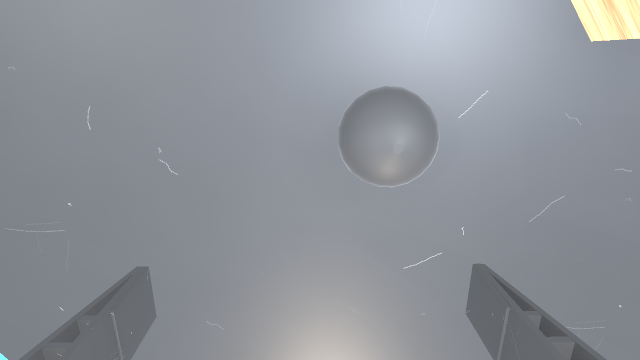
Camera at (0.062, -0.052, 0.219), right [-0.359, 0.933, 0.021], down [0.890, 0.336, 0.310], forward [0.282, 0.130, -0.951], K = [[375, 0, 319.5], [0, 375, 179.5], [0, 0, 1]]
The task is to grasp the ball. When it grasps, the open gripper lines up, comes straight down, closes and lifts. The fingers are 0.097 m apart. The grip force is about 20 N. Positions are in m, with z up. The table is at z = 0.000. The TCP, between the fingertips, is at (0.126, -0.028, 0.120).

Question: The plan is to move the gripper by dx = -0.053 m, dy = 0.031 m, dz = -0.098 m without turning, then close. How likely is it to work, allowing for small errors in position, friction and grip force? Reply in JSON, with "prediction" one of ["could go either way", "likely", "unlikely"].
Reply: {"prediction": "likely"}

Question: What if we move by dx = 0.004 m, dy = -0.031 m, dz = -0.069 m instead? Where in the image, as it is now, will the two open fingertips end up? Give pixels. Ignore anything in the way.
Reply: (144, 192) and (350, 192)

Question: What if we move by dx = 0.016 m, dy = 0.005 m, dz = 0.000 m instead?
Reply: (157, 337) and (459, 333)
